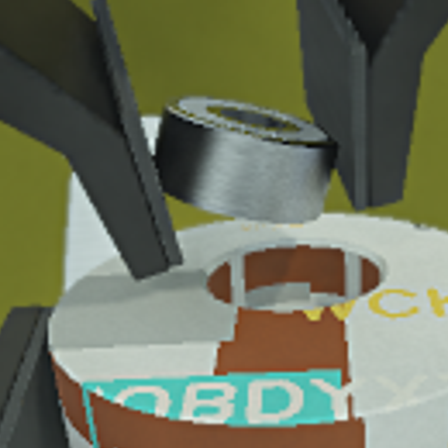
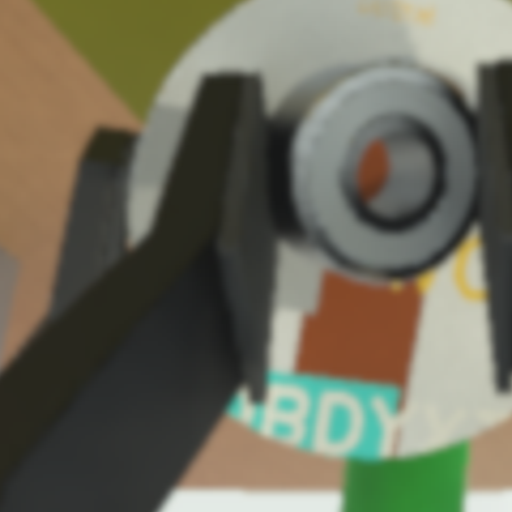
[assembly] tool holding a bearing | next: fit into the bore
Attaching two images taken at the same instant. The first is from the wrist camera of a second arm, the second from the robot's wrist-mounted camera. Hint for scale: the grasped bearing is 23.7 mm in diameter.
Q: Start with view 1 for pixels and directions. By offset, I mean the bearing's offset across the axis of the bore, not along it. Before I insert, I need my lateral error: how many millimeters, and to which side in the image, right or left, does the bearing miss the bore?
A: 7.3 mm, left
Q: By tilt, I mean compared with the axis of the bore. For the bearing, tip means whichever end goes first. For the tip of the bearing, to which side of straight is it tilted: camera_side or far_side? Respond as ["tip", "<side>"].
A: ["tip", "camera_side"]
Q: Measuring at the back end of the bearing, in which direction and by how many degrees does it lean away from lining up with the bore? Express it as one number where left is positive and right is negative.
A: -17°
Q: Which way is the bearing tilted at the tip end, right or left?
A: Left
